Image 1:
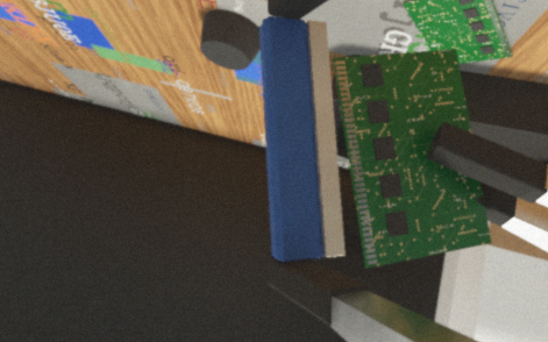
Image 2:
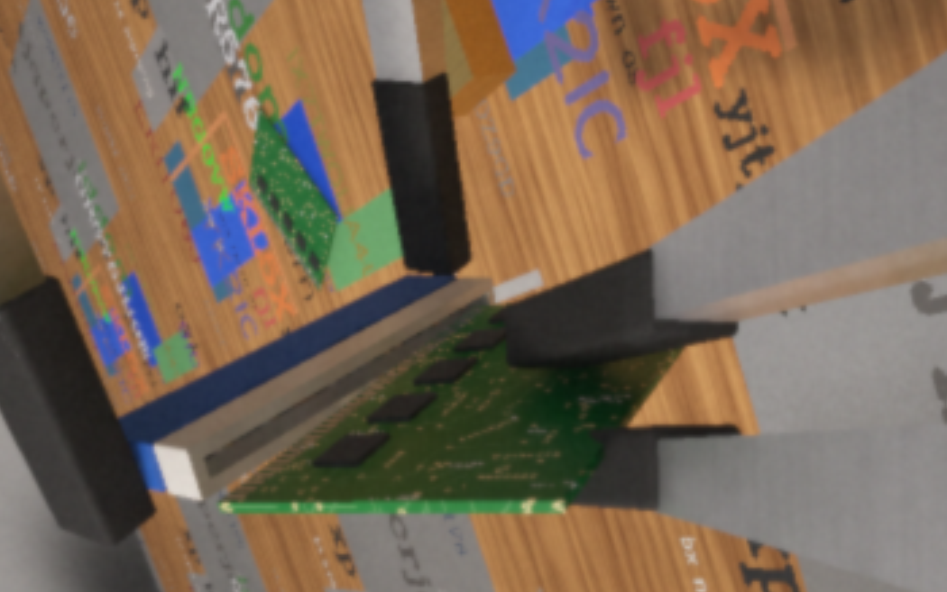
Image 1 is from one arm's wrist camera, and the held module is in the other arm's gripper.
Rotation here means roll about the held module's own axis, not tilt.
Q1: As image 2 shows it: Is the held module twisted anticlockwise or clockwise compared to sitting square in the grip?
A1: anticlockwise
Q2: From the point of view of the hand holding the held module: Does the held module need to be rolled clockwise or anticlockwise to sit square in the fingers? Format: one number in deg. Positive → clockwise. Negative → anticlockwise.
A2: 27
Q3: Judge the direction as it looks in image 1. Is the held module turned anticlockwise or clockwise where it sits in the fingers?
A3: clockwise
